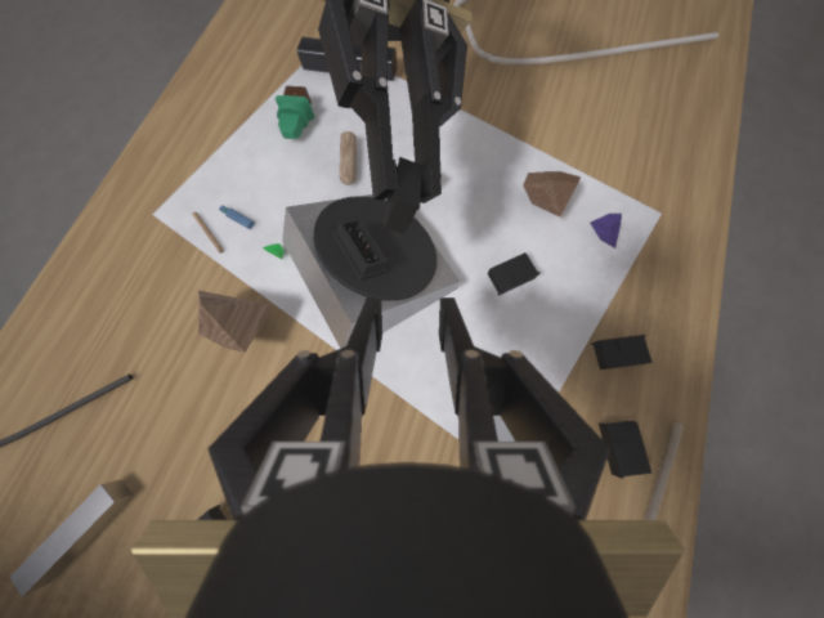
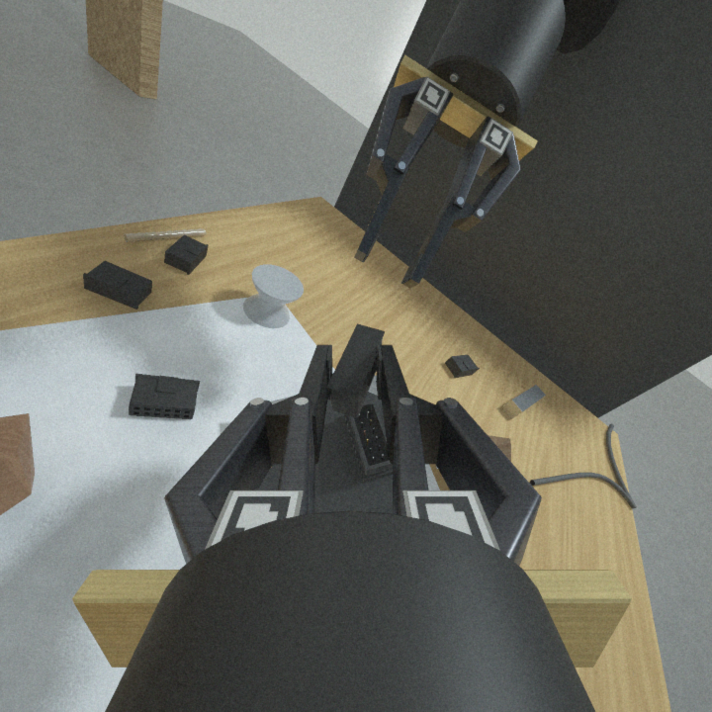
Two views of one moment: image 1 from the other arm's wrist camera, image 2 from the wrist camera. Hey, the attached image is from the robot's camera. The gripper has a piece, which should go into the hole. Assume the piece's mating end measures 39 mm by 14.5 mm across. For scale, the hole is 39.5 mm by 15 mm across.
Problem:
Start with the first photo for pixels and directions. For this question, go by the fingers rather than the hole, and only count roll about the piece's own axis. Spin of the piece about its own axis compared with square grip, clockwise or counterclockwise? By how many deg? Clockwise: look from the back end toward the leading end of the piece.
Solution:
20° clockwise
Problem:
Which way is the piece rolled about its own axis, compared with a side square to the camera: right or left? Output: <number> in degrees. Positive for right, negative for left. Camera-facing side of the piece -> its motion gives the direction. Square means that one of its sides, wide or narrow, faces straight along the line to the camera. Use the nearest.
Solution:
13
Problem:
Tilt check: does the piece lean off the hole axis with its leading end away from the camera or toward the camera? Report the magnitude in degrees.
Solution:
0°
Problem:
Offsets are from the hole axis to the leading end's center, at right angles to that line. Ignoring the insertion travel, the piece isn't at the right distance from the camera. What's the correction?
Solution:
Move it farther from the camera.
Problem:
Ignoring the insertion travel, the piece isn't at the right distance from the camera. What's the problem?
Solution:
It's too close to the camera.
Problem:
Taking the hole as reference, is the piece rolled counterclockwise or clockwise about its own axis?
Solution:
Clockwise
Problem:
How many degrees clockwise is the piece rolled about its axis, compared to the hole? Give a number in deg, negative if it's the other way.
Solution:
36
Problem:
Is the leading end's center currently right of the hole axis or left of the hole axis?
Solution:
Right
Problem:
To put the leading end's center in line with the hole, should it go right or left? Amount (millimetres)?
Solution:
11.9 mm left
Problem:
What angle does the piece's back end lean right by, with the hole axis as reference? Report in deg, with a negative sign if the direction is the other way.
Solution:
-1
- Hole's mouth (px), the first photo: (363, 241)
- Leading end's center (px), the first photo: (396, 210)
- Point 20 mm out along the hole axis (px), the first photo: (370, 224)
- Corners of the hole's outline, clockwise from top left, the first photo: (342, 224), (359, 220), (384, 259), (367, 264)
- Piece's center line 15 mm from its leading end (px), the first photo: (403, 193)
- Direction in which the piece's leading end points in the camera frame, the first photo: [-0.37, 0.48, 0.80]
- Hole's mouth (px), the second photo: (370, 432)
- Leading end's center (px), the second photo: (357, 383)
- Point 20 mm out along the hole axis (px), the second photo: (371, 419)
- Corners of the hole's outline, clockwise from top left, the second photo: (351, 408), (372, 403), (392, 459), (368, 466)
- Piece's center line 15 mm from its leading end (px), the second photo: (357, 368)
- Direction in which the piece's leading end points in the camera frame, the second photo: [0.00, 0.58, 0.81]
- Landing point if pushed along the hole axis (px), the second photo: (357, 419)
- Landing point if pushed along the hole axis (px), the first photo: (376, 251)
